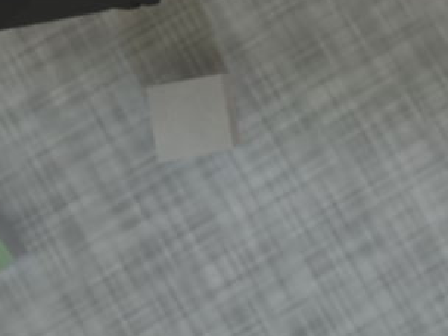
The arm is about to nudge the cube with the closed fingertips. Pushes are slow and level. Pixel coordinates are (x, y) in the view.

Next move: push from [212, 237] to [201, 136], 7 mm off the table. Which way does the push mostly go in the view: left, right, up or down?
up

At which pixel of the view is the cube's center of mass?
[195, 115]

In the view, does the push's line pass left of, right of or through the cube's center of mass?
Through it

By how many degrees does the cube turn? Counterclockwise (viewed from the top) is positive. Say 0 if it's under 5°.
0
